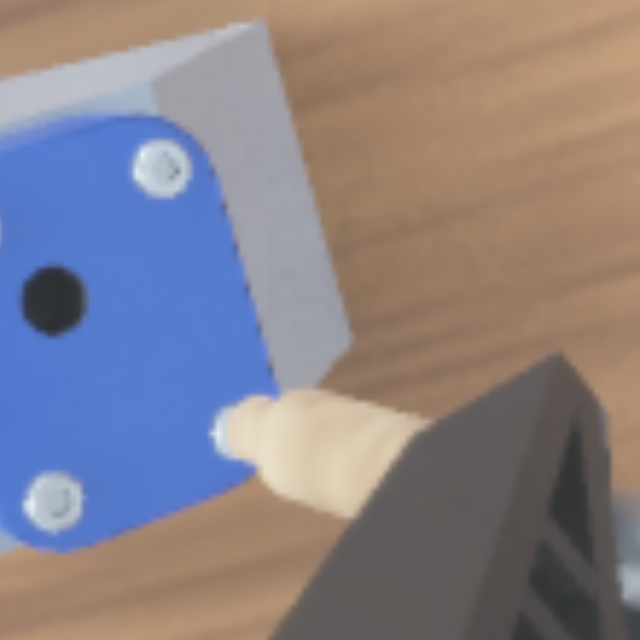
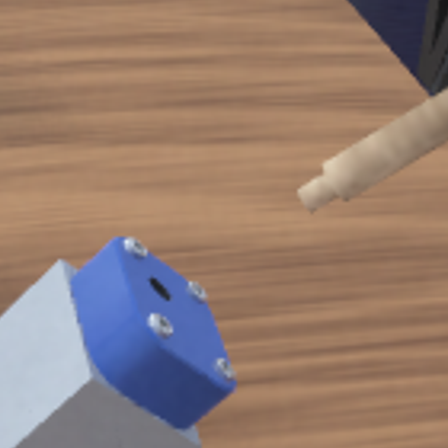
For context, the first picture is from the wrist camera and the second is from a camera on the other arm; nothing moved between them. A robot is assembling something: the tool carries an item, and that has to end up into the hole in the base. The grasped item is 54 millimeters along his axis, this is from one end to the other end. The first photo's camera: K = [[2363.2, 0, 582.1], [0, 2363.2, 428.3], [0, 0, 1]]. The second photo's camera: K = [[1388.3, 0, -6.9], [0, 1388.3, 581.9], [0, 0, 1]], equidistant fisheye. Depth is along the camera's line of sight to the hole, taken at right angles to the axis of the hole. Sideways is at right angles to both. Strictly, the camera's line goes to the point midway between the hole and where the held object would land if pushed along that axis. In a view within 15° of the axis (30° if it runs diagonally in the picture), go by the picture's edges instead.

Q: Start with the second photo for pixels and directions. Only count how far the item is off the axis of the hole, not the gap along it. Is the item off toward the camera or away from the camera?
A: toward the camera

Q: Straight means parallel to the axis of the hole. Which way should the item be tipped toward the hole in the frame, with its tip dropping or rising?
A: dropping

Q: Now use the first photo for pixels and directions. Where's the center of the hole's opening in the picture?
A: (54, 300)

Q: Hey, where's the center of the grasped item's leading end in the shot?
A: (254, 428)

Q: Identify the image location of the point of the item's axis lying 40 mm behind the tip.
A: (588, 532)

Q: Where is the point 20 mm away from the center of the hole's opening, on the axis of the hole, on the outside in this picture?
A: (137, 317)

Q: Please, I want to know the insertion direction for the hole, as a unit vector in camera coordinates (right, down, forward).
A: [-0.52, -0.11, 0.84]

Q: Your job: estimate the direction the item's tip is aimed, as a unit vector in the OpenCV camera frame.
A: [-0.64, -0.17, 0.75]

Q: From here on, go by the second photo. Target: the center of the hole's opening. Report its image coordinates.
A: (160, 289)

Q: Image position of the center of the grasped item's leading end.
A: (305, 201)

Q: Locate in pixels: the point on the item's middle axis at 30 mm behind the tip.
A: (438, 120)

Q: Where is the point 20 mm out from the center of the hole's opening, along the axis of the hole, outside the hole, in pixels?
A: (231, 225)

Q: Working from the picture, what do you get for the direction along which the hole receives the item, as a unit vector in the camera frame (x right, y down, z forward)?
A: [-0.66, 0.55, 0.52]

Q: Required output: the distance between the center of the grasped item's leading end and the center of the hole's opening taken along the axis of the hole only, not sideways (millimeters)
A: 35.6 mm

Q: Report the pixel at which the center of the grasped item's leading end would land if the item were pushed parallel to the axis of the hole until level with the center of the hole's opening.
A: (172, 317)

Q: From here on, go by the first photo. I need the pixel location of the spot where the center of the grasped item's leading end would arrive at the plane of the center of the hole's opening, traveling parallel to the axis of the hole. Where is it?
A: (93, 384)

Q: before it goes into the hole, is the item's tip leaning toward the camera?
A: yes

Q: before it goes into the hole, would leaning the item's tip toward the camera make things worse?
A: yes
